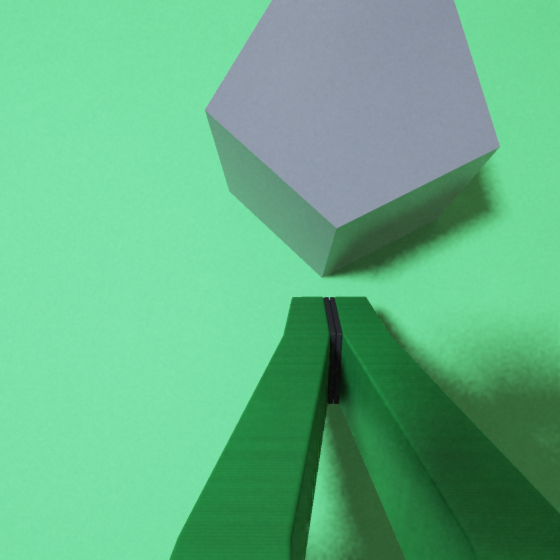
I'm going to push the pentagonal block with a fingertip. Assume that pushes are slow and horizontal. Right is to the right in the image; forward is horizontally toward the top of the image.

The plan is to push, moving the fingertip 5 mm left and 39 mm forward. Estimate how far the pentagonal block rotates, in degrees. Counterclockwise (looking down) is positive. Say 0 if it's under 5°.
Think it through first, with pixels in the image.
The push goes from (328, 329) to (306, 186).
In the image, it goes mostly up.
The center of mass is at (343, 138). Projected to the push's height, it's at (340, 153).
The push's line passes left of the center of mass.
Pushing up, left of the center of mass, turns it clockwise.
Answer: -17

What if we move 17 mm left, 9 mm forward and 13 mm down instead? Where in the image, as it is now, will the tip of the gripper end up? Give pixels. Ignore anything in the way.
(265, 302)
